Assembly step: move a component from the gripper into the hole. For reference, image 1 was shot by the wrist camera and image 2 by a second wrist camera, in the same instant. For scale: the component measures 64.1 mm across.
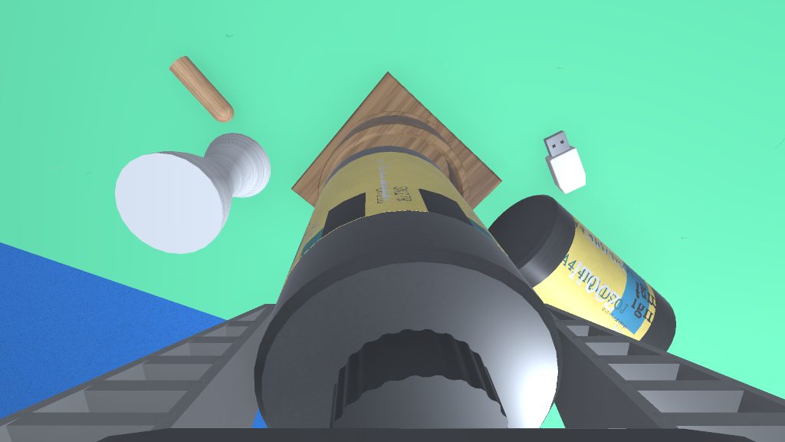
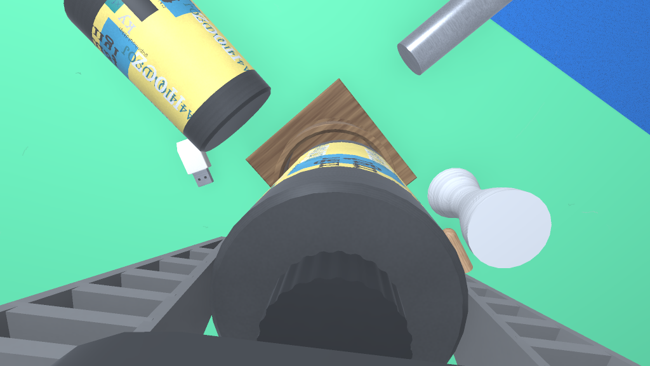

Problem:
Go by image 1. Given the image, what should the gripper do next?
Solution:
Swing the component's back end 4° left, pivoting on its leading end. Shift the component 2.9 mm right. Then slide it straight in.
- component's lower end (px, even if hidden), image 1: (387, 213)
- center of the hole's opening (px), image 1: (393, 201)
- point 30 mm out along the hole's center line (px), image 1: (393, 222)
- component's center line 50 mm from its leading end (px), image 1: (394, 261)
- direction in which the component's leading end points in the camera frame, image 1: [-0.06, -0.35, 0.93]
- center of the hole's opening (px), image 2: (334, 186)
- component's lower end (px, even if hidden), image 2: (340, 195)
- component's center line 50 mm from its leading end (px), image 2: (339, 225)
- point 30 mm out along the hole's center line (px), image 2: (336, 199)
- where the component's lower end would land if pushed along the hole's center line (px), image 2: (339, 187)
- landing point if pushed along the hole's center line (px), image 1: (388, 201)

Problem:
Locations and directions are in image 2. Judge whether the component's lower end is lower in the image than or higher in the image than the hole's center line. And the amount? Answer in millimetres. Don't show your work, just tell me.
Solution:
lower, 0.5 mm

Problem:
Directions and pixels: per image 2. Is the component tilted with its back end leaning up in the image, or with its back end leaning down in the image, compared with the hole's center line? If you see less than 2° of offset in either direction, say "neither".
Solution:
neither
